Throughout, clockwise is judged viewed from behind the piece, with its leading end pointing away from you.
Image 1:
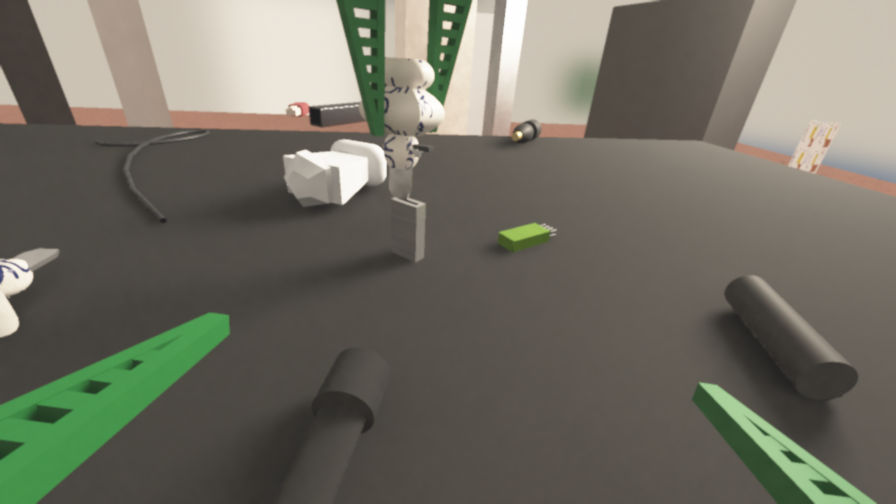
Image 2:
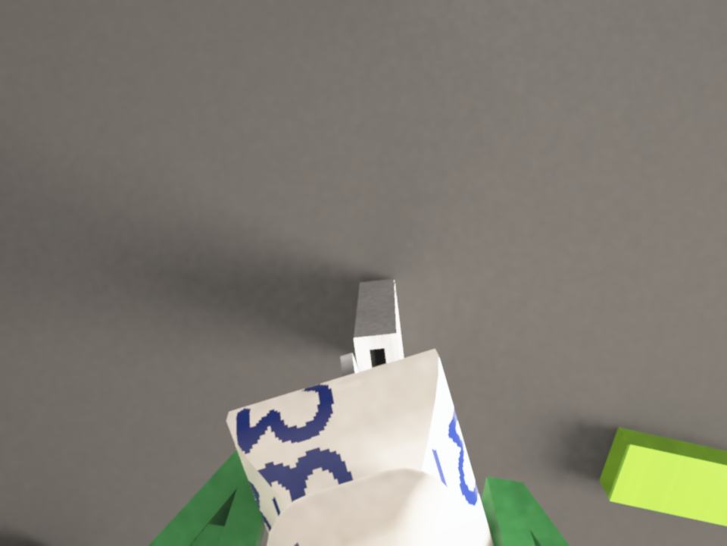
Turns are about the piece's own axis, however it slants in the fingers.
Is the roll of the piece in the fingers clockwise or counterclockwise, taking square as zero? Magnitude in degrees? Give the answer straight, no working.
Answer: 25.2° counterclockwise
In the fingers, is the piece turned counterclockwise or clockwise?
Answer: counterclockwise
